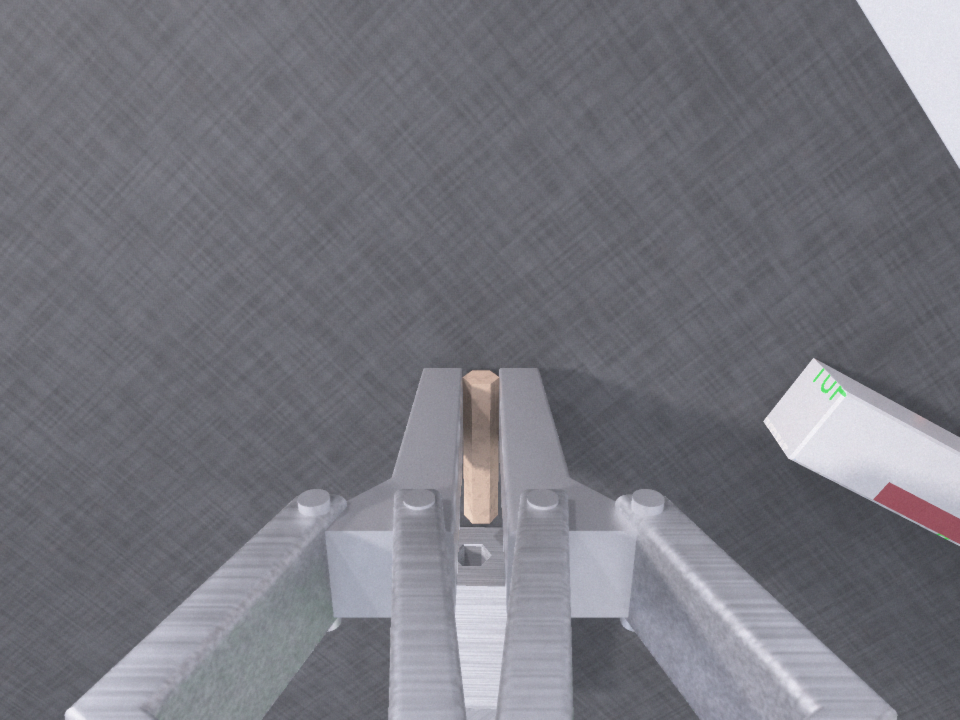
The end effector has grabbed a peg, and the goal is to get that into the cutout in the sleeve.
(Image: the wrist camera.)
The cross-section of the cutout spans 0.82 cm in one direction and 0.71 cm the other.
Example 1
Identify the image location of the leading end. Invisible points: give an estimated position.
[481, 514]
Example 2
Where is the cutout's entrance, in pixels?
[472, 554]
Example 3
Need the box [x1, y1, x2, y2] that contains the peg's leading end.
[465, 506, 496, 523]
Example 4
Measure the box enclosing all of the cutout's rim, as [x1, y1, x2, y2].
[455, 544, 489, 565]
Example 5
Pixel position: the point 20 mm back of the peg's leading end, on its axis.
[481, 437]
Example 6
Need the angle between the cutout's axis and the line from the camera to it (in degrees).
51 deg
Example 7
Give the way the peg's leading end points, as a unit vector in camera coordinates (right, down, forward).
[0.00, 0.91, 0.41]
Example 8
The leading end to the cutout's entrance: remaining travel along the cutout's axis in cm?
1.08 cm
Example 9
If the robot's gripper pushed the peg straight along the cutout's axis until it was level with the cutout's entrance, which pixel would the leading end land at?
[481, 553]
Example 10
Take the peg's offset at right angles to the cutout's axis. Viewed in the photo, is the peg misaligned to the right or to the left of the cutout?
Right
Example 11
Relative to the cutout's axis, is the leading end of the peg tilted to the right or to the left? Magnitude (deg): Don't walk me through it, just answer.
0 deg
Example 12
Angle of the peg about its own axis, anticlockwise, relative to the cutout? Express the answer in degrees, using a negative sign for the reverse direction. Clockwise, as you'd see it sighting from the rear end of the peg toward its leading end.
+2
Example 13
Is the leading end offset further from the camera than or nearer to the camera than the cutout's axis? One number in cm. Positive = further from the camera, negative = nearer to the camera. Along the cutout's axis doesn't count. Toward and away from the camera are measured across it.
+0.05
